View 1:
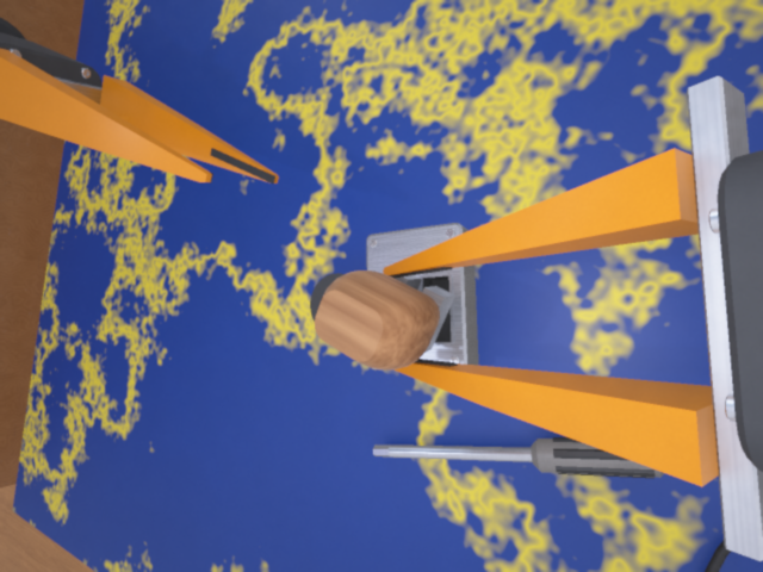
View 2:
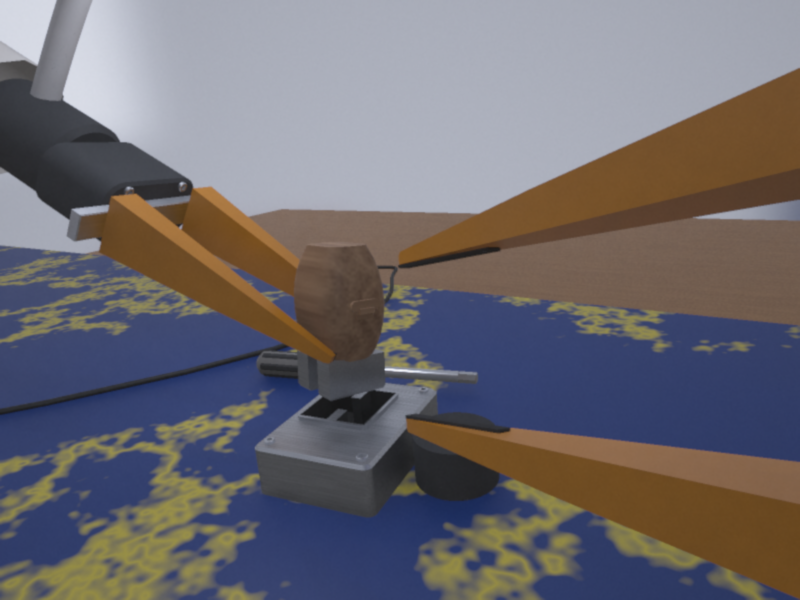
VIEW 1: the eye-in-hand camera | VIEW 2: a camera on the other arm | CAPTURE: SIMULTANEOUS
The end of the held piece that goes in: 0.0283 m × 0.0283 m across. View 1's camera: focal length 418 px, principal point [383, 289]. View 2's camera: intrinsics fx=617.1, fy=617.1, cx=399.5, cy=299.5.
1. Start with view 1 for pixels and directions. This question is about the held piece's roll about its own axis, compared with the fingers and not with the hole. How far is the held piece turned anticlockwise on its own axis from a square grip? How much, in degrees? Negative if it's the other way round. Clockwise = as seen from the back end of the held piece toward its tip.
-29
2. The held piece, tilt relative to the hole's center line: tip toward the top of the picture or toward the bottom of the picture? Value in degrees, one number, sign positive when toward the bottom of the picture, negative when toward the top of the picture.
-7
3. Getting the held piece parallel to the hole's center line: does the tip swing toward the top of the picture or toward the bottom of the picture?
Down
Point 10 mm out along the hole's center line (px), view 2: [347, 383]
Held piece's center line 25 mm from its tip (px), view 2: [339, 332]
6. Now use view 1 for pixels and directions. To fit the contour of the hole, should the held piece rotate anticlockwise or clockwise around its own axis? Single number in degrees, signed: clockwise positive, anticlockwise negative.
-28
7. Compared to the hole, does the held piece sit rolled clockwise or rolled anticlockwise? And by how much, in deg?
Clockwise, 28°
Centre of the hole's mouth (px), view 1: [419, 310]
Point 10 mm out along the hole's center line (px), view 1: [411, 309]
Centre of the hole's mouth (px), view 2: [349, 403]
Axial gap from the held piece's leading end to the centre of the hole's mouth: 8.0 mm
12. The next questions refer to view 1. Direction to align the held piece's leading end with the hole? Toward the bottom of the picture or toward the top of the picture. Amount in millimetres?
Down, 0.4 mm
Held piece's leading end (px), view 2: [341, 386]
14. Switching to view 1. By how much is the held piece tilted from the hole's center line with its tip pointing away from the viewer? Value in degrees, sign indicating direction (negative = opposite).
1
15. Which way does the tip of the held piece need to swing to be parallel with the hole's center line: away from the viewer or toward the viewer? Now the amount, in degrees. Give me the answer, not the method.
Toward, 1°
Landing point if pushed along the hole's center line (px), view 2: [343, 402]
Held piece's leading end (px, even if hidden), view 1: [418, 309]
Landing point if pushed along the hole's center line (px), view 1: [424, 309]
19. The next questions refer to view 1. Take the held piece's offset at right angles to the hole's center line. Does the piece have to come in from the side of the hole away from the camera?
No
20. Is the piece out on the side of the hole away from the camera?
No
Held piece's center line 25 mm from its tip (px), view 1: [396, 314]
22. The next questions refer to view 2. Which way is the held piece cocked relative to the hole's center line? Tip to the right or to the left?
Left
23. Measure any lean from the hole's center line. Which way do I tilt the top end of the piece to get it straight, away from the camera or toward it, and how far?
Toward the camera, 6 degrees
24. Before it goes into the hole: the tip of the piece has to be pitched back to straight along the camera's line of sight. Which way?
Away from the lens
